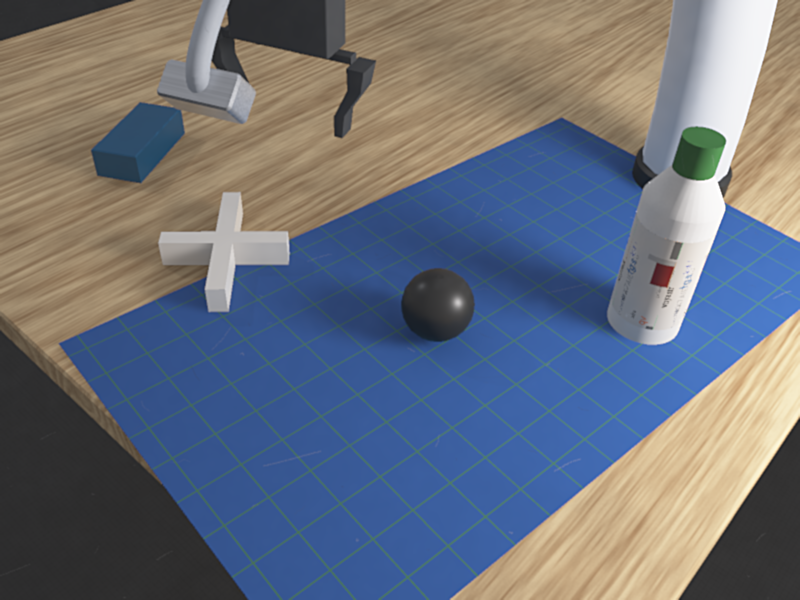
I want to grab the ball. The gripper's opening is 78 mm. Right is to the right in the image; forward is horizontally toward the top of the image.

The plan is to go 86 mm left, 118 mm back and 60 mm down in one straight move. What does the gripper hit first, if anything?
Nothing
